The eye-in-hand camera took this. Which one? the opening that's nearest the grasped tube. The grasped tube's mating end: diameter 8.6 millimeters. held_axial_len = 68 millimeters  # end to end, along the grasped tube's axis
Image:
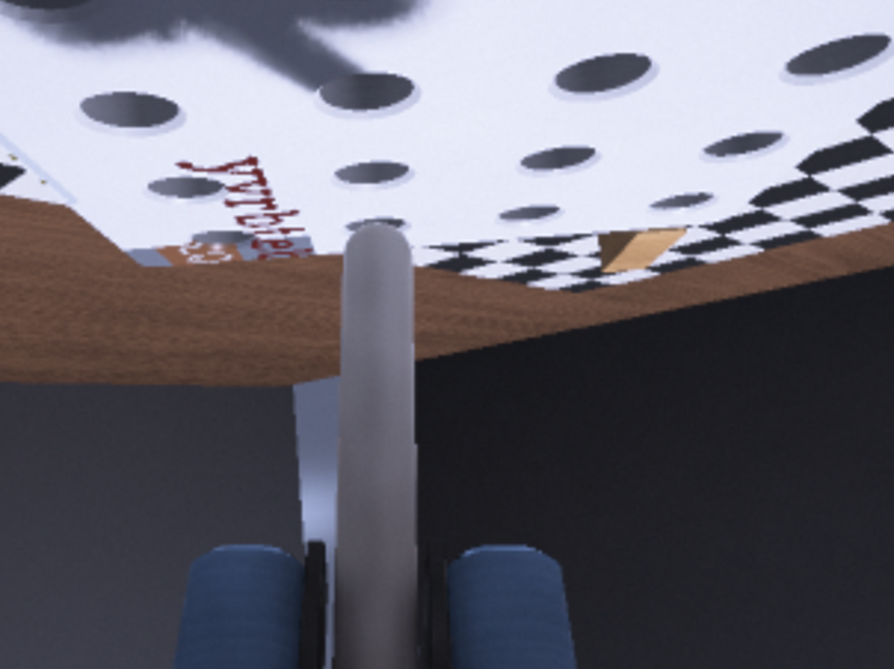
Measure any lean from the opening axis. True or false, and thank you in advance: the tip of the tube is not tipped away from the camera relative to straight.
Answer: False

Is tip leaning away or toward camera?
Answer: away

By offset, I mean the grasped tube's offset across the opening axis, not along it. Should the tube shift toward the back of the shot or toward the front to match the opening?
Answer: Toward the back

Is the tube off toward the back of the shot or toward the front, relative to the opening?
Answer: Toward the front

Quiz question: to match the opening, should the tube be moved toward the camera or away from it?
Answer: Away from it

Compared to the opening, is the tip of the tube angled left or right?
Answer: Right.

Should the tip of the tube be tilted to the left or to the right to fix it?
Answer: The tip should be tilted to the left.
